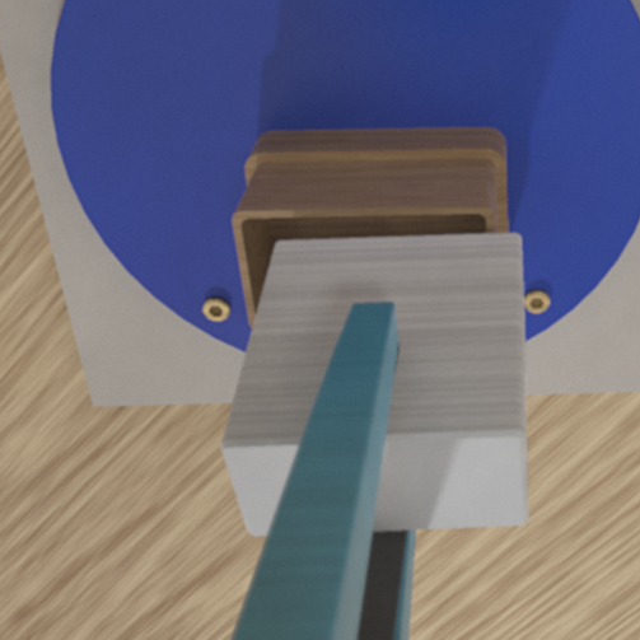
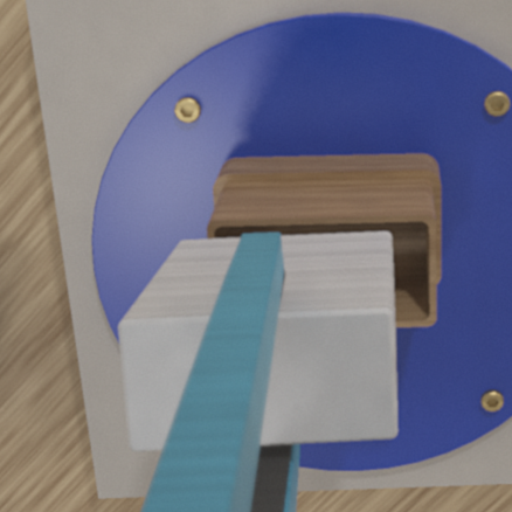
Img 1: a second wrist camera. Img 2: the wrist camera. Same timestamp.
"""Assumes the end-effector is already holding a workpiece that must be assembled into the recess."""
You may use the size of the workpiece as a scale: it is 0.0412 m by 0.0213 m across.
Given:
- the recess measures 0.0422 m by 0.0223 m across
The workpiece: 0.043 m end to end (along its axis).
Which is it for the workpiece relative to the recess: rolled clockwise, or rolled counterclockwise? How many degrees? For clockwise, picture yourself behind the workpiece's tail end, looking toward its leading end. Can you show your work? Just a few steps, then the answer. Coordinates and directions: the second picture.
Across its leading end, its midline runs from (185, 291) to (390, 282)
Matched to the recess, that would run from (185, 290) to (390, 284)
So it's rolled about 1° counterclockwise
Answer: Counterclockwise, 1°
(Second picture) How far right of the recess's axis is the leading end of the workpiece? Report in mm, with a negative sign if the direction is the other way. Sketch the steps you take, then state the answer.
Leading end at (288, 287), recess at (324, 274)
Gap along the axis ≈ 4.2 mm
Pushed straight in, it lands at (290, 277)
Its miss has a component of 32.7 px left
Scale that way ≈ 5.03 px/mm
Offset = 32.7 / 5.03 = 6.5 mm
Answer: -6.5
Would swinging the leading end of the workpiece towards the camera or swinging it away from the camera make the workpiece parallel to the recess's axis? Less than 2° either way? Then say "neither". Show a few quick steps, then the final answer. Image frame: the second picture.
Leading end at (288, 287)
10 mm back along its center line: (283, 305)
If it were straight, that would be at (283, 313)
The difference has a component of 7.7 px towards the camera
At about 4.75 px/mm, that's 7.7 / 4.75 = 1.6 mm
Its tail end leans asin(1.6 / 10) = 9° that way, so its leading end points away from the camera
Answer: Towards
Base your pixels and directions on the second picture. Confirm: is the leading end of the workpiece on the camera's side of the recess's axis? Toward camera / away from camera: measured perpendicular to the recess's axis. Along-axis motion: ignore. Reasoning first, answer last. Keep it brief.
The second picture: leading end at (288, 287), recess at (324, 274)
The first picture: leading end at (404, 281), recess at (368, 270)
Let g be the gap along the axis, d the offset away from the second picture's camera, and s the offset to the right in the second picture
s ≈ -6.5 mm
In the second picture it looks 3.2 mm out along the axis: 0.47 g + 0.88 d + 0.03 s = 3.2
In the first picture it looks 0.6 mm out along the axis: 0.55 g - 0.84 d + 0.06 s = 0.6
Solving: g = 4.2 mm, d = 1.6 mm
Answer: No
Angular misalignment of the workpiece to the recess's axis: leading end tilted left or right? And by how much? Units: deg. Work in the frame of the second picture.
Right, 2°
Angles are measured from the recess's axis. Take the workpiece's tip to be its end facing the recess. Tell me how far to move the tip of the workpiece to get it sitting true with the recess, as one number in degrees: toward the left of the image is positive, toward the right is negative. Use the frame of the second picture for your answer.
2°
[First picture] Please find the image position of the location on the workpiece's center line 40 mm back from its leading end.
(382, 470)
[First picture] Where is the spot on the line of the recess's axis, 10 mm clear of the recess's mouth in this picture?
(361, 302)
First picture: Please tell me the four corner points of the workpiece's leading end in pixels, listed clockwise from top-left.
(279, 241), (517, 233), (521, 318), (298, 326)
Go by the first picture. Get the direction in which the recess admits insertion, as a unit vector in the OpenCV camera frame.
[-0.04, -0.46, 0.89]
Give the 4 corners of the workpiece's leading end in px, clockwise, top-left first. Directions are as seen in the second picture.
(181, 242), (388, 233), (392, 331), (189, 340)
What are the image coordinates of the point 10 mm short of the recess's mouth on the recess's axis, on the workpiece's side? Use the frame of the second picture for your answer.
(320, 299)
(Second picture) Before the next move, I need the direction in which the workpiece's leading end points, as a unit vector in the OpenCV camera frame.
[-0.05, -0.17, 0.99]
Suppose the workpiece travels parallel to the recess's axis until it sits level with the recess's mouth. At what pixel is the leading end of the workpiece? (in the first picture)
(406, 268)
